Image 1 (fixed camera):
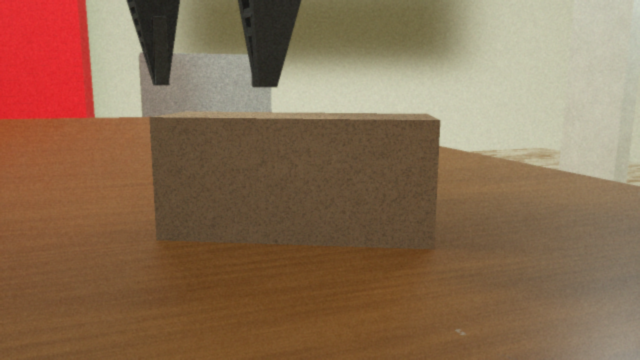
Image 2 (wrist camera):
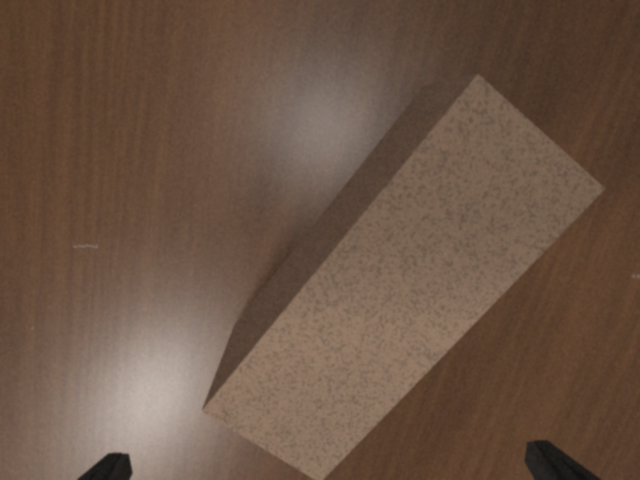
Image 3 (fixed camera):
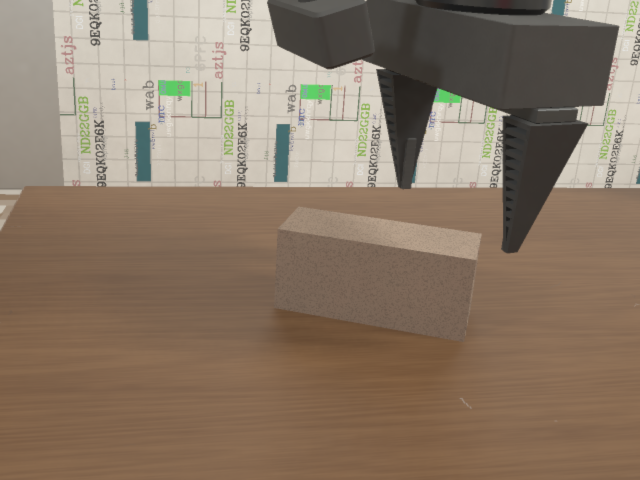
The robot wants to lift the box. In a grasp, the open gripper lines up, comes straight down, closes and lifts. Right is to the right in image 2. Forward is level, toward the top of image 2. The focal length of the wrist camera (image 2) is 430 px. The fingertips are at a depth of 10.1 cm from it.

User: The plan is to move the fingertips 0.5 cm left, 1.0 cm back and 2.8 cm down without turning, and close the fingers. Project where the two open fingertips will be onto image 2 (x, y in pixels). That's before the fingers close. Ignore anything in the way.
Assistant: [156, 418] and [460, 409]

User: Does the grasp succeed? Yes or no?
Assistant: No

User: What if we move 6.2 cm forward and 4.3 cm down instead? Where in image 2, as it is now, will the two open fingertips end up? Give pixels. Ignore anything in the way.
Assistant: [165, 171] and [486, 161]
